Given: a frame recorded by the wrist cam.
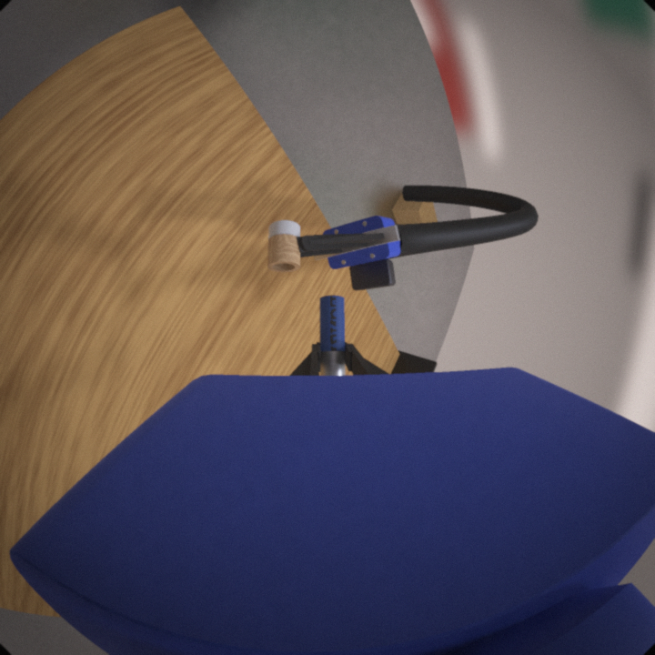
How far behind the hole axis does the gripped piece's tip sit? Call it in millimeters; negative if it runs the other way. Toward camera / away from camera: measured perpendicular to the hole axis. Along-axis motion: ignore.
-25
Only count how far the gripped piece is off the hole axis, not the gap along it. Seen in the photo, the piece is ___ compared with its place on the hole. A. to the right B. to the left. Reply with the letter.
A
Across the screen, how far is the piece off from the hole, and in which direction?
30 mm to the right
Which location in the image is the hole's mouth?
(283, 267)
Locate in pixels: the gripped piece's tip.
(331, 297)
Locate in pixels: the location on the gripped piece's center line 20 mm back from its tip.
(332, 332)
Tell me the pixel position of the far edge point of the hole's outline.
(284, 270)
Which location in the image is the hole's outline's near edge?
(282, 263)
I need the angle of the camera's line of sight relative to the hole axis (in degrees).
71°
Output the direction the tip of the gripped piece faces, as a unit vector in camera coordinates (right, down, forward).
[-0.01, -0.99, 0.13]
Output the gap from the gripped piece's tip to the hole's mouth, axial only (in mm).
28 mm
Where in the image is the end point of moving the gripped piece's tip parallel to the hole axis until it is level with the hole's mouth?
(330, 253)
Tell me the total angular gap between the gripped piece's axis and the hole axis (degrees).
1°
